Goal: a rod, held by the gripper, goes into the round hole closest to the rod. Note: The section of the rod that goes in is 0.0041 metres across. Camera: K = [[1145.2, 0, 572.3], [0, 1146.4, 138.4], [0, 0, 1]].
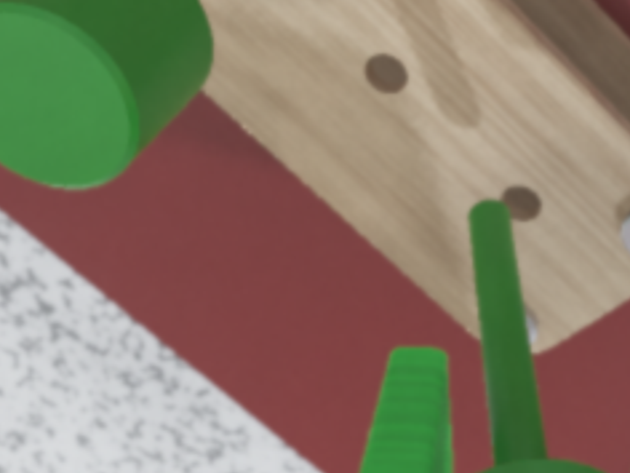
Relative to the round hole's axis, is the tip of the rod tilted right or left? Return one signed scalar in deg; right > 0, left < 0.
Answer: -19
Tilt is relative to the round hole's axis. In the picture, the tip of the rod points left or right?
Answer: left
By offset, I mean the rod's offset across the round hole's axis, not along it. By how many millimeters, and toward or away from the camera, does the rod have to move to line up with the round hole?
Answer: 3 mm away from the camera.
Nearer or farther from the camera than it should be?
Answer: nearer
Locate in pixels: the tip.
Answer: (488, 216)
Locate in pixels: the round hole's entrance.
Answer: (520, 203)
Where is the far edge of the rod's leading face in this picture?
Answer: (482, 232)
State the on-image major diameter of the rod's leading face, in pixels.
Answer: 43 px
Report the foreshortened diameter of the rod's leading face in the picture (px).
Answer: 33 px
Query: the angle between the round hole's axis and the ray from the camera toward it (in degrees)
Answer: 37°
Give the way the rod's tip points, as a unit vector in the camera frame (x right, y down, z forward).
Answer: [-0.14, -0.57, 0.81]
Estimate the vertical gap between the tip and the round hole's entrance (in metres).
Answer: 0.008 m
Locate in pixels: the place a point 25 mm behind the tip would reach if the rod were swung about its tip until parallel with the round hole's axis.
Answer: (411, 397)
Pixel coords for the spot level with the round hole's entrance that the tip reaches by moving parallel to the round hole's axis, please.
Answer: (507, 173)
